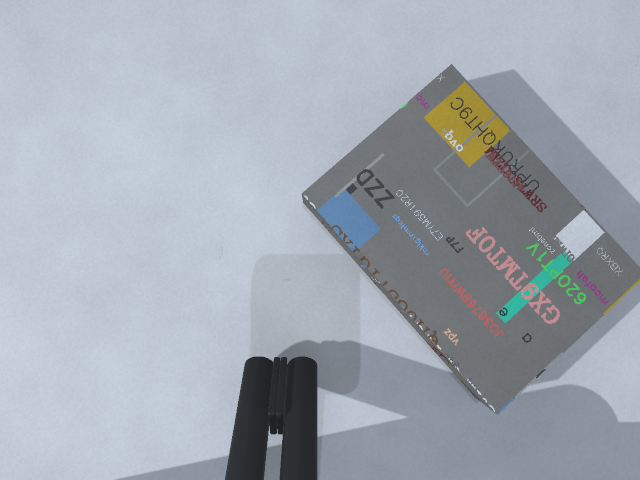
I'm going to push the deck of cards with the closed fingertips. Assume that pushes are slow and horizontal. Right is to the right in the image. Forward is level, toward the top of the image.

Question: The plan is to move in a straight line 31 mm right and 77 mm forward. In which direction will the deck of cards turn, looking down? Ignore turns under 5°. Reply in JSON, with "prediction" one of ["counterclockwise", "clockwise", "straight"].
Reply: {"prediction": "clockwise"}

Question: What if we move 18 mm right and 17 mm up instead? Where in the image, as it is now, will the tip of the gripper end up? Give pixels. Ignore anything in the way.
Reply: (343, 381)

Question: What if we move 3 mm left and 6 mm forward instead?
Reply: (270, 347)
